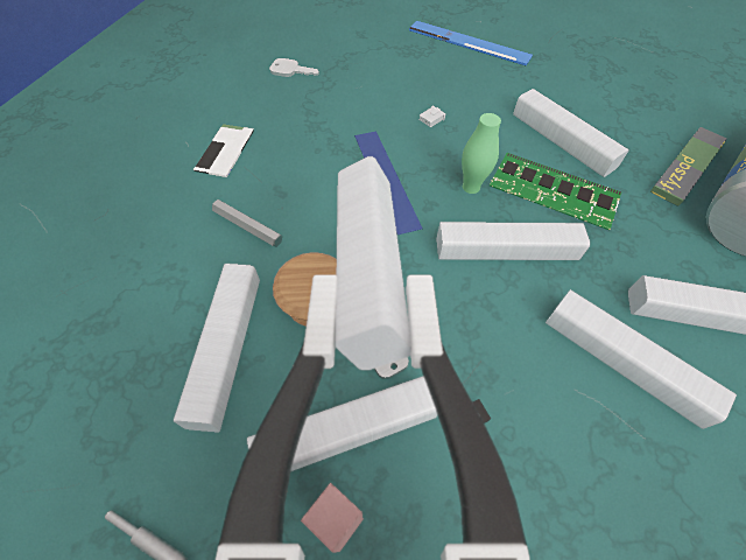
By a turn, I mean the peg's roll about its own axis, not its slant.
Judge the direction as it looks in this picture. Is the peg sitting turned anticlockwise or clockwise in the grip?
Anticlockwise

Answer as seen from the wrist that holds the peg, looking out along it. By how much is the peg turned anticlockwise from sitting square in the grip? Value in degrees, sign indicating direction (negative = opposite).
28

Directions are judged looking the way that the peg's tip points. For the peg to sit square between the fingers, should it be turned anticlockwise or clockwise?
Clockwise

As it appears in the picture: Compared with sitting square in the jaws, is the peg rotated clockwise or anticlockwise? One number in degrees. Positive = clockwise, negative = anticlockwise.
-28
